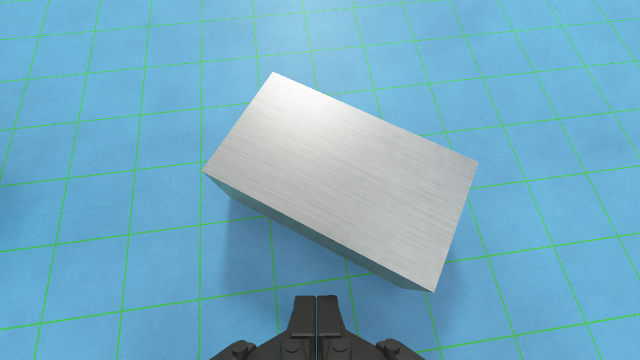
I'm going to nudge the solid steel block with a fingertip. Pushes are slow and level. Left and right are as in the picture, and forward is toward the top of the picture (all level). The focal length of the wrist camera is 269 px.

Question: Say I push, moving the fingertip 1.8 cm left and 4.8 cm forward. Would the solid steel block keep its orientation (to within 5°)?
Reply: No.

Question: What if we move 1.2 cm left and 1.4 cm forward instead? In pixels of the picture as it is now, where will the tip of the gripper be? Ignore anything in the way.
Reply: [286, 273]

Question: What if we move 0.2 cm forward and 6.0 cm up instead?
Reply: [316, 337]

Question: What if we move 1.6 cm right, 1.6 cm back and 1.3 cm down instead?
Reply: [353, 347]

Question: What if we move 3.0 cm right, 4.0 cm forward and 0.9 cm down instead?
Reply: [380, 215]
